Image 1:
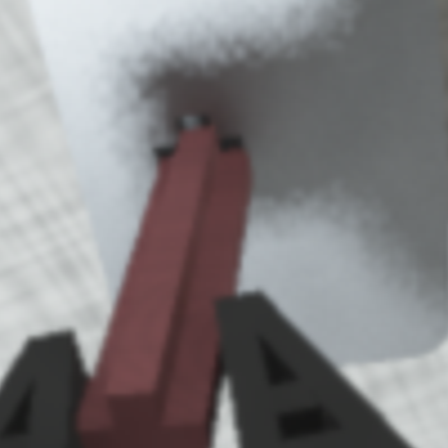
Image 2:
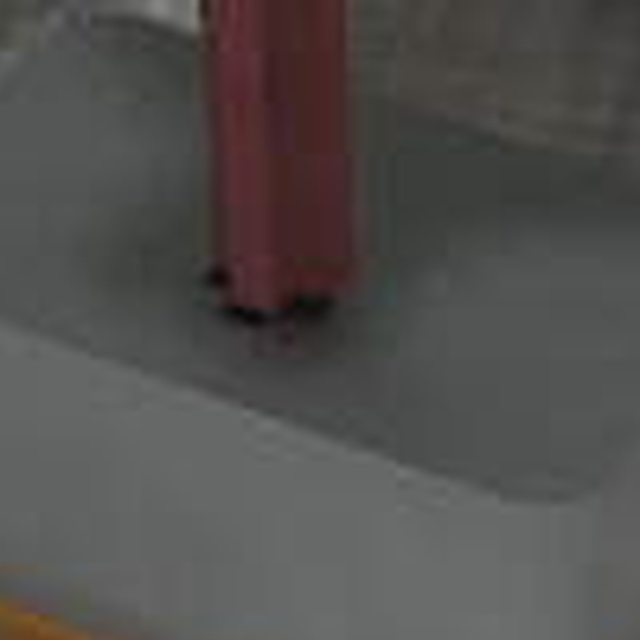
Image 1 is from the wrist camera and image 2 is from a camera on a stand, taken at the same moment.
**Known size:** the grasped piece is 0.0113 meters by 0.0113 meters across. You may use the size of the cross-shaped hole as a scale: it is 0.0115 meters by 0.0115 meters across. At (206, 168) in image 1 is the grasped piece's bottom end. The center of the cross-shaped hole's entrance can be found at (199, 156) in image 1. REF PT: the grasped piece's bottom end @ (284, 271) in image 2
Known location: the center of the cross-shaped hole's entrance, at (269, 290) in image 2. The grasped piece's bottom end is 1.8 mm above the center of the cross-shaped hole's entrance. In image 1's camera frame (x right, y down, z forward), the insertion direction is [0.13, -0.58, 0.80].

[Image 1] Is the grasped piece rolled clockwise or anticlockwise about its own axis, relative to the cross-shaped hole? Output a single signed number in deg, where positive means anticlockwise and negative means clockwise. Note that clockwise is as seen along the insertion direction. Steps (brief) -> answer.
Across its tip, its midline runs from (163, 173) to (251, 163)
Matched to the cross-shaped hole, that would run from (163, 173) to (251, 164)
So it's rolled about 1° anticlockwise
=> 1
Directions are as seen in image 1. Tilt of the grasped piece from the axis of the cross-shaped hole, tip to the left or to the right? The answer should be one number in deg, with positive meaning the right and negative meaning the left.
4
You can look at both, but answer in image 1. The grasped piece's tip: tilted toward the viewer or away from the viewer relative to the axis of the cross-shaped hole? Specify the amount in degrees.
2° away
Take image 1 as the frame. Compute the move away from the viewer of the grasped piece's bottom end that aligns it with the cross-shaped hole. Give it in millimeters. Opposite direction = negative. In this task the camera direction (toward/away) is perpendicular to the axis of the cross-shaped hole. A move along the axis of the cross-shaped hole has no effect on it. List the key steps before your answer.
Image 1: tip at (206, 168), cross-shaped hole at (199, 156)
Image 2: tip at (284, 271), cross-shaped hole at (269, 290)
Let g be the gap along the axis, d the offset away from image 1's camera, and s the offset to the right in image 1
s ≈ 1.0 mm
In image 1 it looks 1.5 mm out along the axis: 0.48 g + 0.88 d - 0.01 s = 1.5
In image 2 it looks 1.6 mm out along the axis: 0.83 g - 0.36 d + 0.42 s = 1.6
Solving: g = 1.8 mm, d = 0.8 mm
=> -0.8
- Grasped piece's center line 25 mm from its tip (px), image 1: (182, 276)
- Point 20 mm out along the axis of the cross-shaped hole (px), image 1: (193, 242)
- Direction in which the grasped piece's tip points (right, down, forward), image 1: [0.20, -0.55, 0.81]
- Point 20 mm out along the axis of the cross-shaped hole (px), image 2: (277, 82)
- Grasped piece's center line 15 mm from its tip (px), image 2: (277, 119)
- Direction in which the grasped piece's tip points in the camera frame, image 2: [0.05, 0.67, 0.74]
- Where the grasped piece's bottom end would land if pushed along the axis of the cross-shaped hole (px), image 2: (284, 289)
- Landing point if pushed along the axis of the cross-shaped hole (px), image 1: (207, 161)
